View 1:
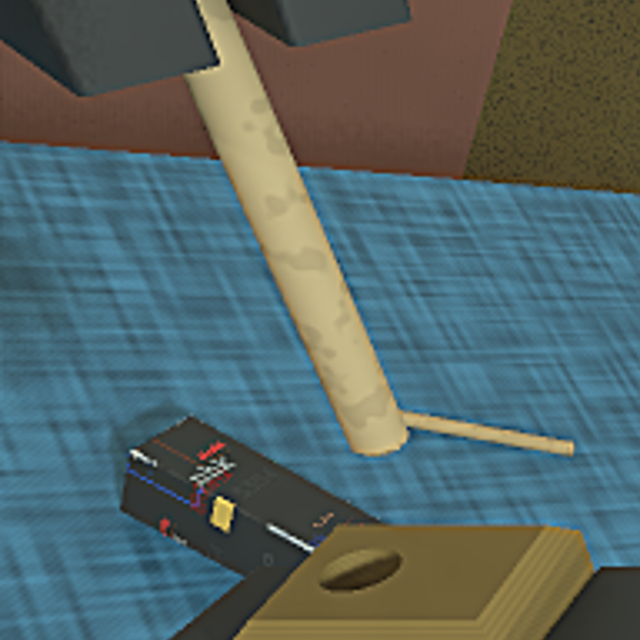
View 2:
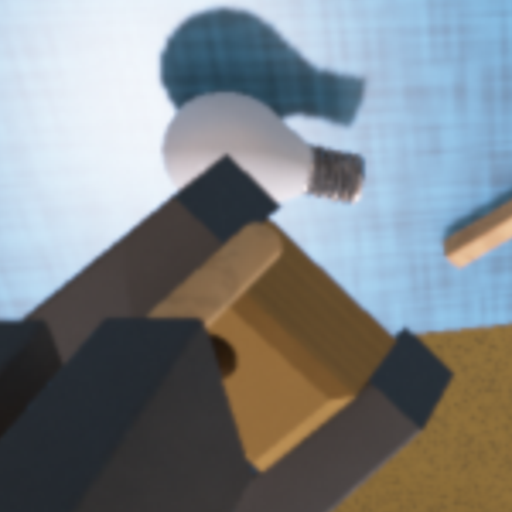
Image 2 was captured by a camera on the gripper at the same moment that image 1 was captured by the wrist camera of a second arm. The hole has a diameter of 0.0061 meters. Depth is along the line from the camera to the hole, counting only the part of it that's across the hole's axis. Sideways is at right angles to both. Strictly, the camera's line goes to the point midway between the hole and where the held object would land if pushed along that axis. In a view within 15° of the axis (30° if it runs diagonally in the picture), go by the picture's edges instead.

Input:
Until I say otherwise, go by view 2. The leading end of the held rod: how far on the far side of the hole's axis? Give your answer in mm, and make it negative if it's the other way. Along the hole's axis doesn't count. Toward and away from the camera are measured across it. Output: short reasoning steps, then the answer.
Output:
View 2: tip at [262, 241], hole at [211, 356]
View 1: tip at [382, 446], hole at [360, 569]
Let g be the gap along the axis, d the offset away from view 2's camera, and s the offset downward in view 2
s ≈ -4.9 mm
In view 2 it looks -13.1 mm out along the axis: 0.58 g + 0.82 d + 0.02 s = -13.1
In view 1 it looks 9.7 mm out along the axis: 0.87 g - 0.4 d - 0.28 s = 9.7
Solving: g = 1.7 mm, d = -17.1 mm
=> -17.1
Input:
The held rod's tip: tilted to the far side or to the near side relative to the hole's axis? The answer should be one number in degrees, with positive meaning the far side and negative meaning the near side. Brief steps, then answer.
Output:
Tip at [262, 241]
10 mm back along its center line: [225, 276]
If it were straight, that would be at [225, 276]
The difference has a component of 0.0 px to the far side
At about 8.19 px/mm, that's 0.0 / 8.19 = 0.0 mm
Its rear end leans asin(0.0 / 10) = 0° that way
=> 0
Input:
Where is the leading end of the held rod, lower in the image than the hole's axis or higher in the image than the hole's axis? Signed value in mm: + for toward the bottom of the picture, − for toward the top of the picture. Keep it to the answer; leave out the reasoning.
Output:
-4.9
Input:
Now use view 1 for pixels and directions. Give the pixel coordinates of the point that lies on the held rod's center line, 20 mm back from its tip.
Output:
[290, 235]
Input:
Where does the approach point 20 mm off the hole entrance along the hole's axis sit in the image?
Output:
[255, 348]
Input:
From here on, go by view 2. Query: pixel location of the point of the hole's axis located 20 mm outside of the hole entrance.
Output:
[131, 439]
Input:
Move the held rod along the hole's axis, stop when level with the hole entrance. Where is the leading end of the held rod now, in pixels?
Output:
[268, 236]
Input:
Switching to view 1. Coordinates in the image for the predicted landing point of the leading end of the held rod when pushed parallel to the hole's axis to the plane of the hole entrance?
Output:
[389, 462]
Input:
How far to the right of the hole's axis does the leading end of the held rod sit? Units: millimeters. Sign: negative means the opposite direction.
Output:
+5.4
